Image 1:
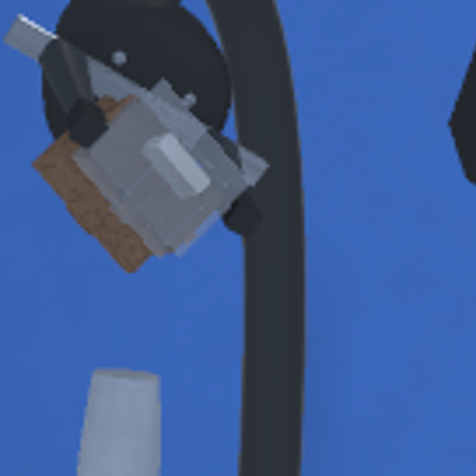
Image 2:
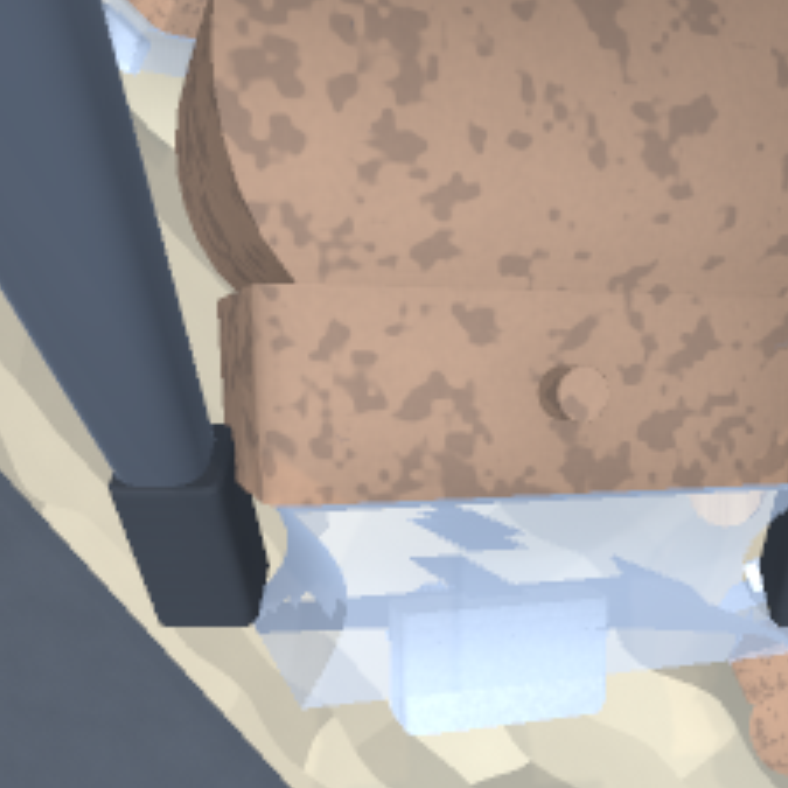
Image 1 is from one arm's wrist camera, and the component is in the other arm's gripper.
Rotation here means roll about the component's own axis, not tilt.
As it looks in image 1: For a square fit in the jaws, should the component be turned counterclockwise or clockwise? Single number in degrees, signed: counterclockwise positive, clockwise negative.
+21
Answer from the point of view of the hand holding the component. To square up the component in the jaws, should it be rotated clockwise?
Yes
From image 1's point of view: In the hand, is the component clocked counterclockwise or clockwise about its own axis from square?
Clockwise
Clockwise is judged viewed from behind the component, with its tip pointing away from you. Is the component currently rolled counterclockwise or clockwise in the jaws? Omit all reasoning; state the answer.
Counterclockwise
